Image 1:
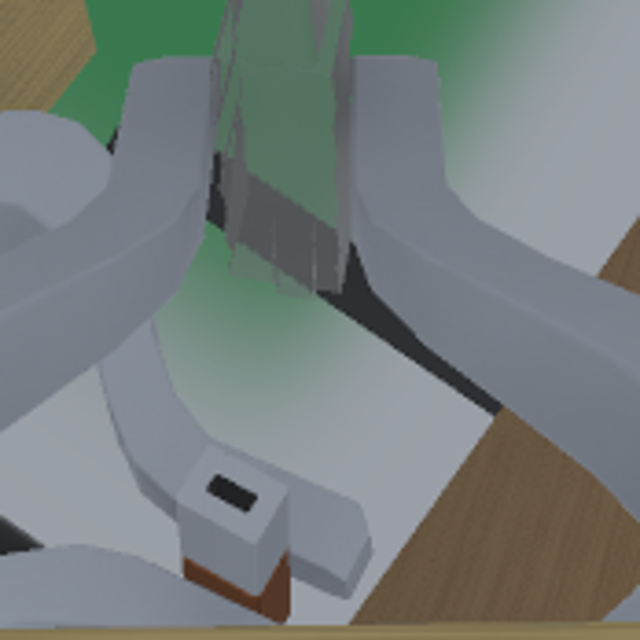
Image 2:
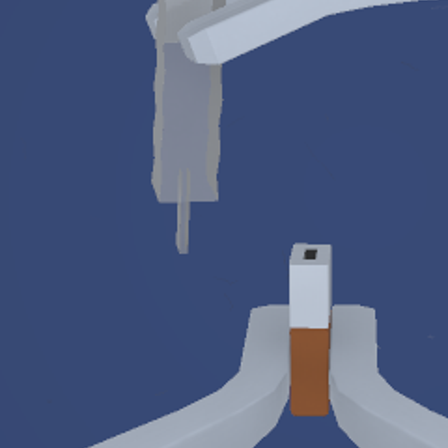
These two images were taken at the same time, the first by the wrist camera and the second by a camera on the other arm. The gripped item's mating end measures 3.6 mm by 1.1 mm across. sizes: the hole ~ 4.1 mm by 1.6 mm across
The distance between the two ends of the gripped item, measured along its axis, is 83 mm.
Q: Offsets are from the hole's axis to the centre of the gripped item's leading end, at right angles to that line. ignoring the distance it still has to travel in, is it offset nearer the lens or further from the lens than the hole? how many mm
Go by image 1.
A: further from the lens, 17.2 mm

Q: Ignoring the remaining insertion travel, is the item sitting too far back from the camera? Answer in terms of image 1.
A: Yes.

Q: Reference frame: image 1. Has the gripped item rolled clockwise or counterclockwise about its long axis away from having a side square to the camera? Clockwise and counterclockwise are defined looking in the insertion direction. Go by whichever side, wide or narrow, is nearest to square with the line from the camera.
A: Clockwise

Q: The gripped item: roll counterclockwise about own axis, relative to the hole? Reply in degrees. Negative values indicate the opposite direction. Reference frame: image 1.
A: +19

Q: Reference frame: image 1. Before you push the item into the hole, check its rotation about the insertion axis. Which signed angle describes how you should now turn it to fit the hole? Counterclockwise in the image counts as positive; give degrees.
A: -19°

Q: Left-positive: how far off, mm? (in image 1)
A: -6.2 mm

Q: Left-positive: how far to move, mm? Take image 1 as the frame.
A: 6.2 mm

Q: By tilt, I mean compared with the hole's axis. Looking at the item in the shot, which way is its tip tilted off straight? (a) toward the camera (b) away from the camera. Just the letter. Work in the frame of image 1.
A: b

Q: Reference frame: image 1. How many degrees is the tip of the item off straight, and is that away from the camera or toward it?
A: 4°, away from the camera
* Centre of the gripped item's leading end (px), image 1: (296, 292)
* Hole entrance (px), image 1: (231, 493)
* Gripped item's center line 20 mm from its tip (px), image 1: (289, 172)
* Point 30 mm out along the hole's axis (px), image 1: (220, 295)
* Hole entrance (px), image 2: (310, 254)
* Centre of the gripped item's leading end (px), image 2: (182, 249)
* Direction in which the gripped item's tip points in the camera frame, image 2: [-0.07, 0.98, 0.20]
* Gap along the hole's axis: 2.1 mm
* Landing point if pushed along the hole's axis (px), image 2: (182, 263)
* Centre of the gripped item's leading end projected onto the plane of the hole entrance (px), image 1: (296, 305)

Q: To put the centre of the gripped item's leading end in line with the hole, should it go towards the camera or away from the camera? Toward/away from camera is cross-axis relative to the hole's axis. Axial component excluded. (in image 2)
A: Away

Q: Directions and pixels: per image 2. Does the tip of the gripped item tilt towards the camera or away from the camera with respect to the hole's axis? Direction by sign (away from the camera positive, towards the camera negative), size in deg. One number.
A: 0

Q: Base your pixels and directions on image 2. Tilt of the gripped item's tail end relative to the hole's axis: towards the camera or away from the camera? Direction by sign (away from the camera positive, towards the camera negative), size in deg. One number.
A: 0
